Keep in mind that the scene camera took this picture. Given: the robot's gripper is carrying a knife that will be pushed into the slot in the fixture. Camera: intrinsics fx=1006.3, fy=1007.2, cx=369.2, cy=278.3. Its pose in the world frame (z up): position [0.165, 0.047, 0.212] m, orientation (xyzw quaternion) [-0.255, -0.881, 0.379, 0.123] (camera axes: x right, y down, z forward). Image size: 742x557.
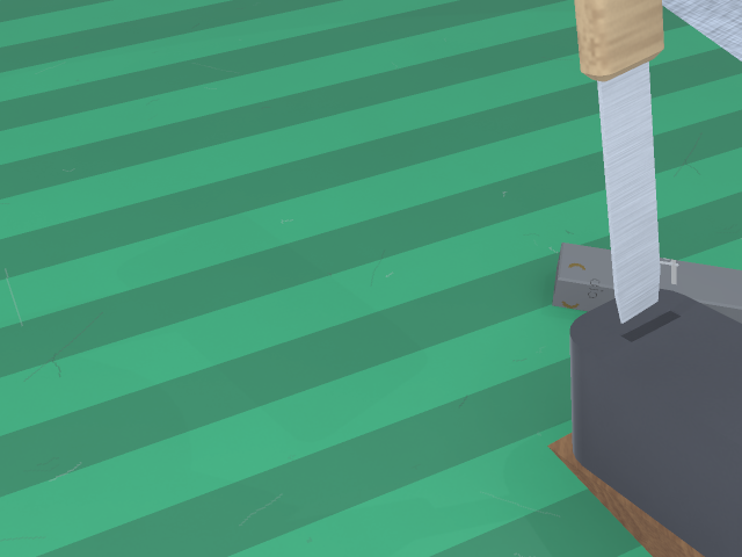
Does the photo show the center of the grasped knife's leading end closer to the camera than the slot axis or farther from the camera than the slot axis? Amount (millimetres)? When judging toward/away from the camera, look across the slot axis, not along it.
7.0 mm closer

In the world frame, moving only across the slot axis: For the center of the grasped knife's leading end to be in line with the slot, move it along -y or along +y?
-y
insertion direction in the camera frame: [0.12, 0.86, 0.50]
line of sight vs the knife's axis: 57 degrees
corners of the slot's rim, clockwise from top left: [620, 335], [670, 309], [681, 315], [631, 341]

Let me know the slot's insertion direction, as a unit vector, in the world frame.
[0.00, 0.26, -0.96]

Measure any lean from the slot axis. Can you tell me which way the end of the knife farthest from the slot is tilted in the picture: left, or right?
Left
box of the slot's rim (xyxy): [620, 309, 681, 341]
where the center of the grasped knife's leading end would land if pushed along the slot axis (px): [639, 341]
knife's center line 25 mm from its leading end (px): [633, 216]

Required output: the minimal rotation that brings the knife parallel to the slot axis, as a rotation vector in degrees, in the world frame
[-3, -3, -1]
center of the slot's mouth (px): [651, 325]
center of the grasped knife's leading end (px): [639, 312]
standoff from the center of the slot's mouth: 8.2 mm

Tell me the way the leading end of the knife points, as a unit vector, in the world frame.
[-0.05, 0.31, -0.95]
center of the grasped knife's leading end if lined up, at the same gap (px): [652, 296]
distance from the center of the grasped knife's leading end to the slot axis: 7.5 mm
